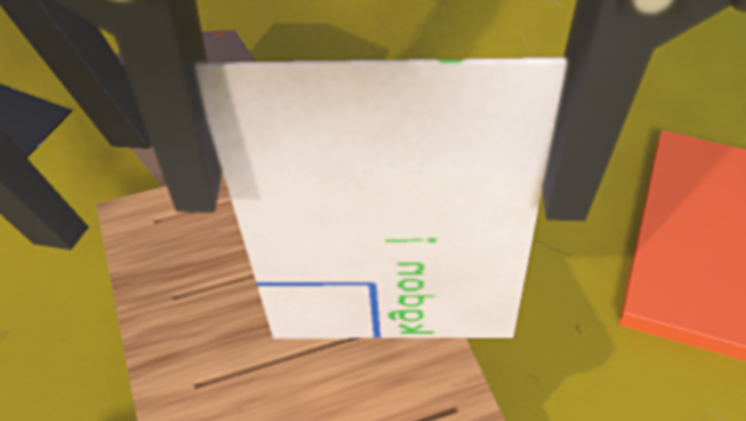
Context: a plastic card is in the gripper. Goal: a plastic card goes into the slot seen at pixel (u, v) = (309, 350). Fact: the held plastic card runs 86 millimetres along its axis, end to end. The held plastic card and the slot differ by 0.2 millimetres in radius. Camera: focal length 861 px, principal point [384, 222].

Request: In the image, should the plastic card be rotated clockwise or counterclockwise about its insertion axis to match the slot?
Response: counterclockwise
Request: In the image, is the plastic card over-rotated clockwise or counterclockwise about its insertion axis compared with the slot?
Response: clockwise
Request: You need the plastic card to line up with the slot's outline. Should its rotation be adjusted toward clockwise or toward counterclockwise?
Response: It should be adjusted toward counterclockwise.
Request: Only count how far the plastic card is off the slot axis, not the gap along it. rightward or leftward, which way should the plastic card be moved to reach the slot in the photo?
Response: leftward
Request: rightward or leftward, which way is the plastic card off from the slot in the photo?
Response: rightward
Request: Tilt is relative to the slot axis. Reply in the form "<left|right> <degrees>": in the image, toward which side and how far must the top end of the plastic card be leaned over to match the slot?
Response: right 2
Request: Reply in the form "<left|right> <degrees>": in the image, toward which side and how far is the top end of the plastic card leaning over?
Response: left 2
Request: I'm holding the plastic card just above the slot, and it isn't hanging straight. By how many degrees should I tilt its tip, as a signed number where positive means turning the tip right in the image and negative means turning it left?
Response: -2°
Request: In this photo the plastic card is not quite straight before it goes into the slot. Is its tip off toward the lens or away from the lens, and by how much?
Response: Away from the lens, 3°
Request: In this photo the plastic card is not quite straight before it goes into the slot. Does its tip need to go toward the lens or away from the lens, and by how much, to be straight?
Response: Toward the lens, 3°
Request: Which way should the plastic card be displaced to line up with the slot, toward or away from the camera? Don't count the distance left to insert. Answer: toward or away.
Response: away
